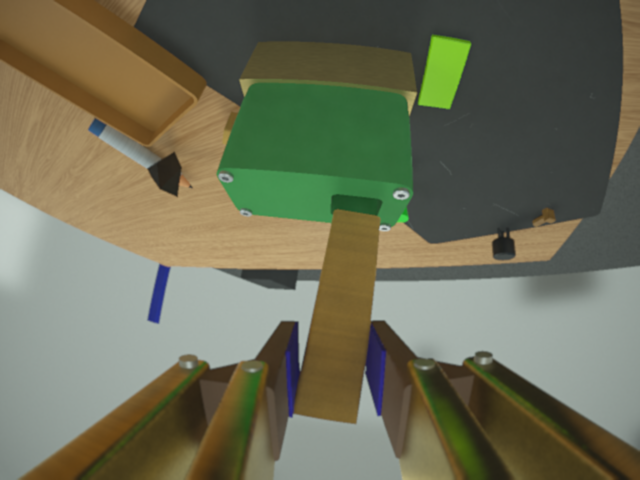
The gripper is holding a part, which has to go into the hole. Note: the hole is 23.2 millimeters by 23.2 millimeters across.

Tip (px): (354, 227)
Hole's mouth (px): (355, 207)
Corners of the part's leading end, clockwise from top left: (333, 208), (381, 216), (373, 243), (331, 236)
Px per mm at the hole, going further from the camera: 0.9
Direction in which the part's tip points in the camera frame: [0.17, -0.79, 0.59]

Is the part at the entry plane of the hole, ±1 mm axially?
No
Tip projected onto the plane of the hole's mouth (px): (356, 206)

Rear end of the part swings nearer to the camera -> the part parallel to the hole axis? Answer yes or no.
No

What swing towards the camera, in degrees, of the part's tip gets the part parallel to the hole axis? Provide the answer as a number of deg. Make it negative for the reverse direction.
+15.8

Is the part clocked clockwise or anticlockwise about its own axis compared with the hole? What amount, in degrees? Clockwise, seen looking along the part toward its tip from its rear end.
0.0°
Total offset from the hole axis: 2 mm
